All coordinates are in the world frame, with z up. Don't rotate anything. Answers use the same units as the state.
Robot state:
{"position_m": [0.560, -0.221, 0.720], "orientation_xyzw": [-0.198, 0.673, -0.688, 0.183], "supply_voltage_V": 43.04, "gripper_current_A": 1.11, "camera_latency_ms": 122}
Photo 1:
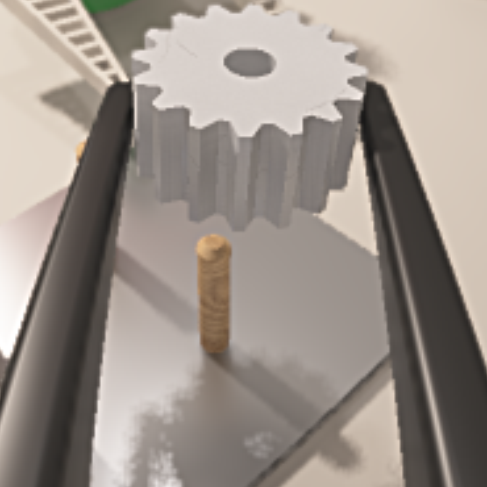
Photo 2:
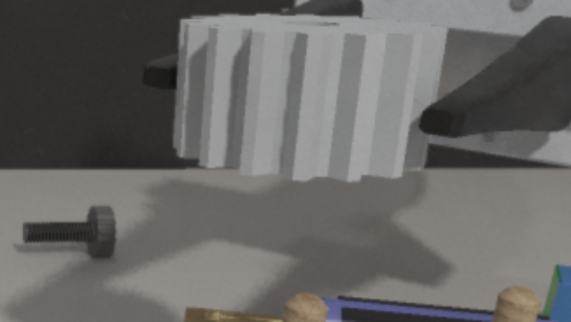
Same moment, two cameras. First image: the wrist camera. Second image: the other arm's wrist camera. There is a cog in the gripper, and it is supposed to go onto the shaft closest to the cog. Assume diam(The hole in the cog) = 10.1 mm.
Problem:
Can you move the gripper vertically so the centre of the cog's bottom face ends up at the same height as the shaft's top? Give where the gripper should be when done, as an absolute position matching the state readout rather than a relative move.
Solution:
[0.560, -0.221, 0.693]
